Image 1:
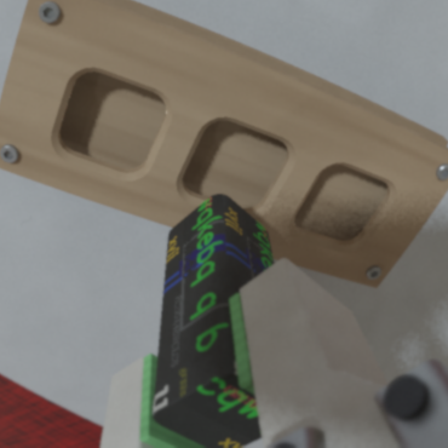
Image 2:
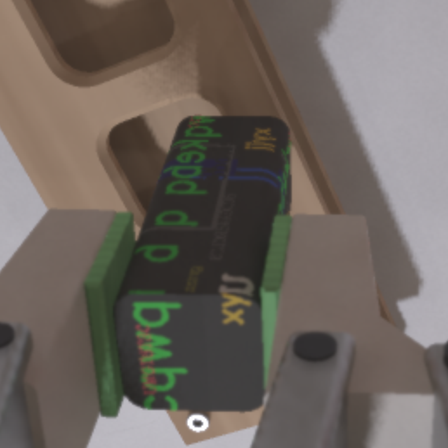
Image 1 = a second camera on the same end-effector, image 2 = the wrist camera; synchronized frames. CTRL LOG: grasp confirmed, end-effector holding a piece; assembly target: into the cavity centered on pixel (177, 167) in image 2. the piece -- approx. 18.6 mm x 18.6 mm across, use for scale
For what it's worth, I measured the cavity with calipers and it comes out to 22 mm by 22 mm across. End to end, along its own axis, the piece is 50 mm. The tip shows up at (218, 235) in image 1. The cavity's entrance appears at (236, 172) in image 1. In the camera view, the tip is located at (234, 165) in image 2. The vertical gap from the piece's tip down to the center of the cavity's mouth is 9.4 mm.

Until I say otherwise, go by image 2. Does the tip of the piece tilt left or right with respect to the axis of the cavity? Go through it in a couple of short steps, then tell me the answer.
Tip at (234, 165)
30 mm back along its center line: (212, 266)
If it were straight, that would be at (207, 259)
The difference has a component of 6.3 px right
At about 7.15 px/mm, that's 6.3 / 7.15 = 0.9 mm
Its tail end leans asin(0.9 / 30) = 2° that way, so its tip points left
Final answer: Left
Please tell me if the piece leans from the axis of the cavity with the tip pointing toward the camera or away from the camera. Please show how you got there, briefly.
If it were straight, the piece would be seen about 27° from end-on
It's seen about 29° from end-on
Its tail end leans 29 - 27 = 2° away from the camera, so its tip points toward the camera
Final answer: Toward
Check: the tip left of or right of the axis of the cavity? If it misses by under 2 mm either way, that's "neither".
Right
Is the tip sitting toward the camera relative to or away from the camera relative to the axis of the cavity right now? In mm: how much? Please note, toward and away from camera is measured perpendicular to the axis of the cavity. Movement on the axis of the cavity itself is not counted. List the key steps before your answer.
Image 2: tip at (234, 165), cavity at (177, 167)
Image 1: tip at (218, 235), cavity at (236, 172)
Let g be the gap along the axis, d the offset away from image 2's camera, and s the offset to the right in image 2
s ≈ 9.1 mm
In image 2 it looks -3.8 mm out along the axis: 0.47 g + 0.88 d - 0.05 s = -3.8
In image 1 it looks 13.8 mm out along the axis: 0.51 g - 0.84 d + 0.19 s = 13.8
Solving: g = 9.3 mm, d = -8.7 mm
Final answer: Toward, 8.7 mm
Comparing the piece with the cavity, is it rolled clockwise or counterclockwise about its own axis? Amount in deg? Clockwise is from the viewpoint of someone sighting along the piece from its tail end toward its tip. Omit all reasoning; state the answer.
Clockwise, 22°
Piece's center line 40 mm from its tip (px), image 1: (225, 372)
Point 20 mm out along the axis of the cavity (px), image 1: (246, 220)
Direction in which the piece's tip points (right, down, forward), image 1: [0.01, -0.45, 0.89]
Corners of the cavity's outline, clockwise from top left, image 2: (94, 134), (207, 92), (259, 199), (150, 237)
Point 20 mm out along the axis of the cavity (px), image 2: (155, 222)
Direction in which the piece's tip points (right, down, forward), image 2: [0.06, -0.49, 0.87]
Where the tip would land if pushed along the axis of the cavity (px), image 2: (241, 142)
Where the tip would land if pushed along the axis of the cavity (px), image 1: (215, 213)
